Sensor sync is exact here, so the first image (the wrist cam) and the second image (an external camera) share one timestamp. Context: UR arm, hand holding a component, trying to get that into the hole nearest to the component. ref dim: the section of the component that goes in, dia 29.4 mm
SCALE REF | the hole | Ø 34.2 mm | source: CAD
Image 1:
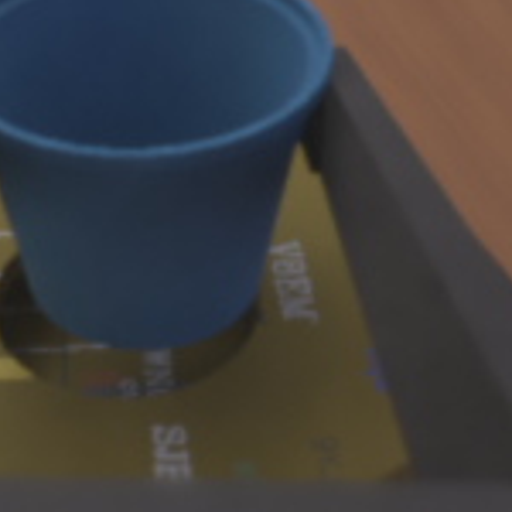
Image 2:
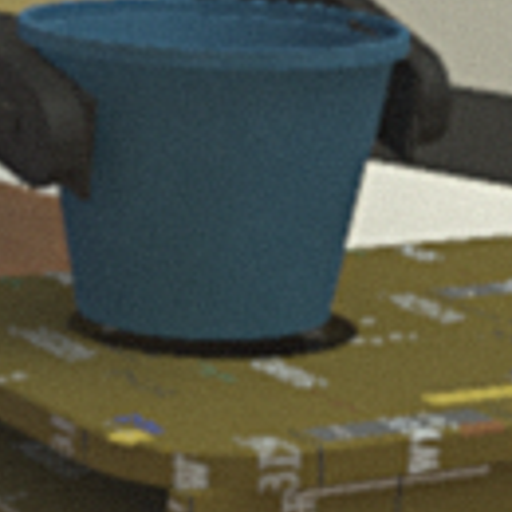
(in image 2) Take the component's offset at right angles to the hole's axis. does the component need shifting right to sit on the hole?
yes
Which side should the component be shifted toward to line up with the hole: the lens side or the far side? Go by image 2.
the far side
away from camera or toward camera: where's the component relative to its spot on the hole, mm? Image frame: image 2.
toward camera, 3.3 mm
